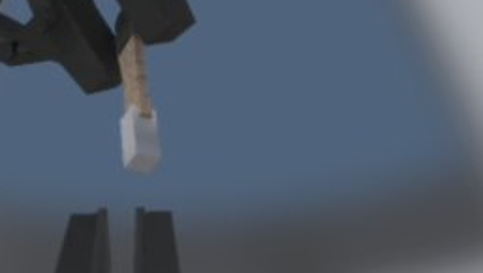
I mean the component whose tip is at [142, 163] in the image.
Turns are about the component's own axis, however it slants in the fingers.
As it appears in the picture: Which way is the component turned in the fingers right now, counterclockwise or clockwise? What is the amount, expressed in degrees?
counterclockwise, 17°
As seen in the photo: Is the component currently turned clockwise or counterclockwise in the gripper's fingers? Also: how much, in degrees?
counterclockwise, 17°
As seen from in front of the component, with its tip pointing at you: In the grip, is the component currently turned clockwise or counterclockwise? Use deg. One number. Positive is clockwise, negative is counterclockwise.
-17
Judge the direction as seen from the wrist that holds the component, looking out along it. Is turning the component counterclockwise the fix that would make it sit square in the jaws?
yes
